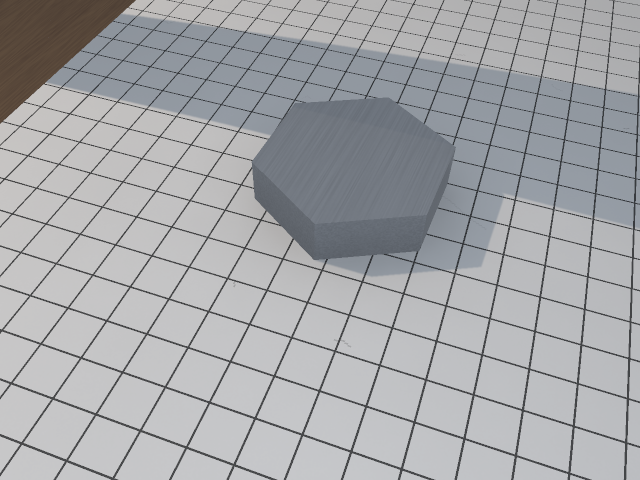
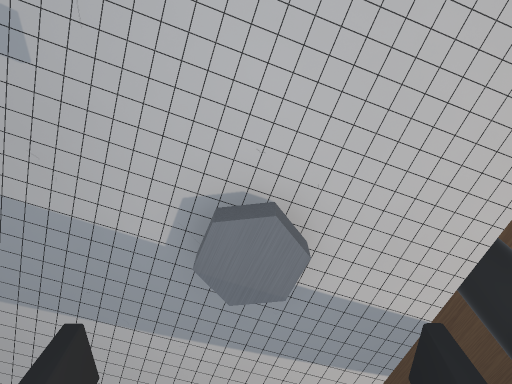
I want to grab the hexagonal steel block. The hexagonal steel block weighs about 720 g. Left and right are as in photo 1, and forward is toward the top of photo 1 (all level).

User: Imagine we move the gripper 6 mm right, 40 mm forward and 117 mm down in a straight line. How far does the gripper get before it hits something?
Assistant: All the way
